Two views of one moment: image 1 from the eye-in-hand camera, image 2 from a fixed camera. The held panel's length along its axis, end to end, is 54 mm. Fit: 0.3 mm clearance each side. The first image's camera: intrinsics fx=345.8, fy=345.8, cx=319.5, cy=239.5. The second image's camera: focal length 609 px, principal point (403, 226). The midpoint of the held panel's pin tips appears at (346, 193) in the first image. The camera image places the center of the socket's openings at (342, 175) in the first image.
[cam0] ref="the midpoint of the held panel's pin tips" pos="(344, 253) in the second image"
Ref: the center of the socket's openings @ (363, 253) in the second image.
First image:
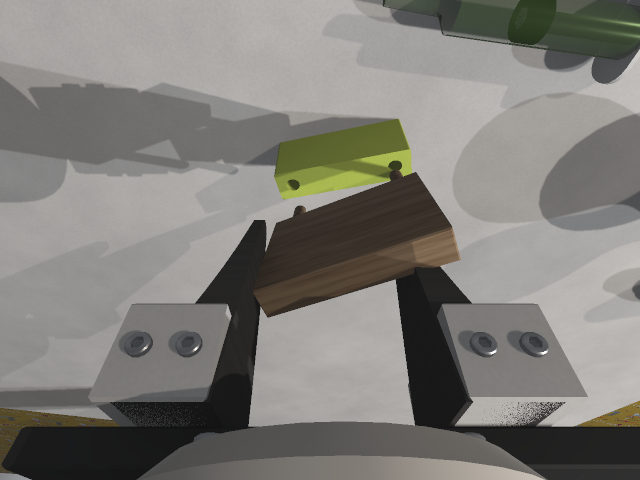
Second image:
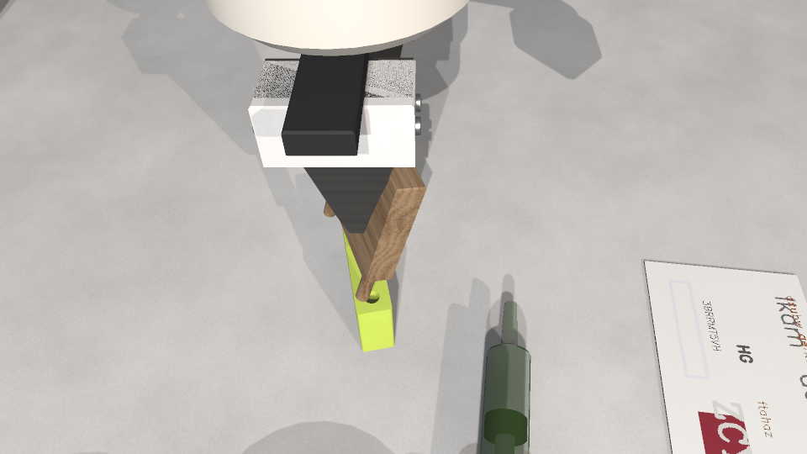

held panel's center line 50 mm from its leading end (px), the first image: (351, 268)
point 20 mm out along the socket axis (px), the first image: (345, 211)
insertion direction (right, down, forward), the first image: [0.00, -0.70, 0.72]
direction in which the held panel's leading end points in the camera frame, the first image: [0.04, -0.48, 0.88]
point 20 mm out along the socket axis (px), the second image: (359, 213)
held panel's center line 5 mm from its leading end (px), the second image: (347, 243)
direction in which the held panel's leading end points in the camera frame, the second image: [-0.25, 0.67, 0.70]
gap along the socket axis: 1.8 mm
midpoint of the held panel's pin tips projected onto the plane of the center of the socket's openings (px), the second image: (345, 256)
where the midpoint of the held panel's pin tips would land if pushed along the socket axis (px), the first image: (346, 190)
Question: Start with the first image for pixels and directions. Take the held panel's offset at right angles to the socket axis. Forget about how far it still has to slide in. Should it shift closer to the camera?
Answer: Yes
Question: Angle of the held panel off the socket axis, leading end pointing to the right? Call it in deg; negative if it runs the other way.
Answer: 1
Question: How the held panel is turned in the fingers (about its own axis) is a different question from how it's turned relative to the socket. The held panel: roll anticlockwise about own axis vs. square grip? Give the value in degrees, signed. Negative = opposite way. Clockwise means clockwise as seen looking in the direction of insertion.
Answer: 22
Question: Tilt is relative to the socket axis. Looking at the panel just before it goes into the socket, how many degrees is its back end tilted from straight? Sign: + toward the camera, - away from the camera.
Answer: +16°
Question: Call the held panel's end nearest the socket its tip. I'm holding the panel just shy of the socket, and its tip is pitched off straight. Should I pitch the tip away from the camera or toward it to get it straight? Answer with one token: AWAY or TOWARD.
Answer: TOWARD
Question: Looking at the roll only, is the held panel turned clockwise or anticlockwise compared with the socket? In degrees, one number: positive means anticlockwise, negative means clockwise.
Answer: 11
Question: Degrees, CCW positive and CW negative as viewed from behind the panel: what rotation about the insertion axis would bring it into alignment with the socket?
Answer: -11°
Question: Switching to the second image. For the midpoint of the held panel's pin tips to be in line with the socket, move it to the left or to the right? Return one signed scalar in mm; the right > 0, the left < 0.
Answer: 6.3
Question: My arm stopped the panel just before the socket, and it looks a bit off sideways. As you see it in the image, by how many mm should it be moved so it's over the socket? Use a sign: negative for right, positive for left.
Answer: -6.3 mm
